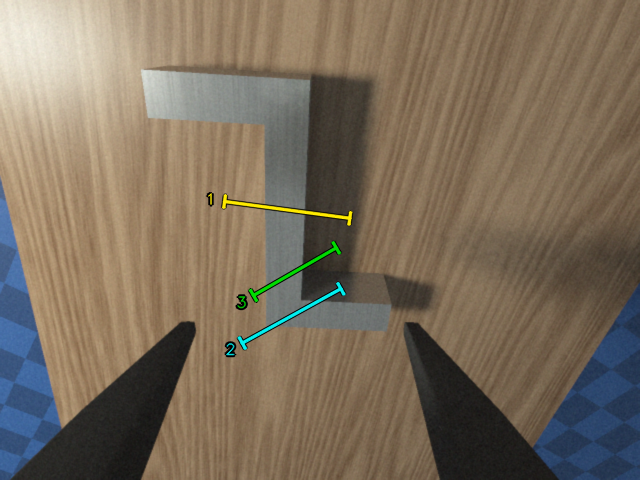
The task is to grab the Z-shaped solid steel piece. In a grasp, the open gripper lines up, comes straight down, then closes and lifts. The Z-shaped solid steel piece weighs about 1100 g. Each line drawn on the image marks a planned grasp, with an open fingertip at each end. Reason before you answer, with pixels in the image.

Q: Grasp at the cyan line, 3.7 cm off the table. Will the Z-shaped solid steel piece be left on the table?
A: Open fingertips: (242, 343) and (340, 288)
Way in: clear.
Between the pads: nothing. They close 0.5 cm short of it.
Answer: Yes.
